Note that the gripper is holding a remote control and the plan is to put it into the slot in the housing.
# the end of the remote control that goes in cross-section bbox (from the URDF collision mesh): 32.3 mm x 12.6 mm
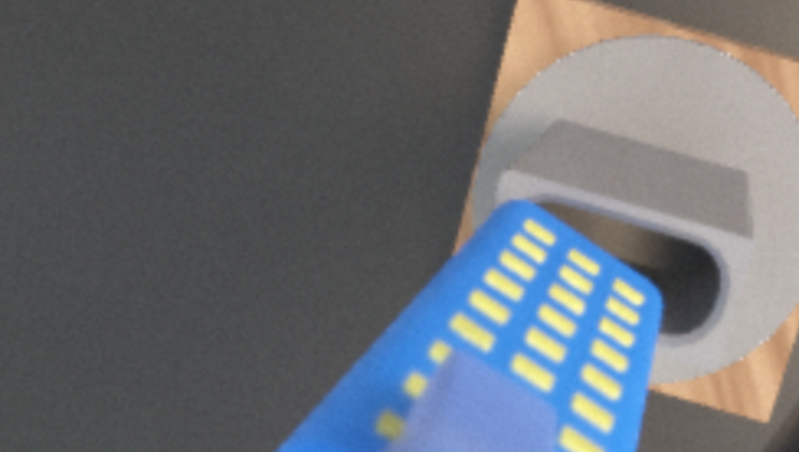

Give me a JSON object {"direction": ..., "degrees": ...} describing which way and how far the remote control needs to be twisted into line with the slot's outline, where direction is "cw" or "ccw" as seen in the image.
{"direction": "ccw", "degrees": 18}
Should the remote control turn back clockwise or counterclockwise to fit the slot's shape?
counterclockwise
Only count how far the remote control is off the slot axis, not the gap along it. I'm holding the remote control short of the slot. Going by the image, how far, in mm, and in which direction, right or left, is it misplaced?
6.4 mm, left
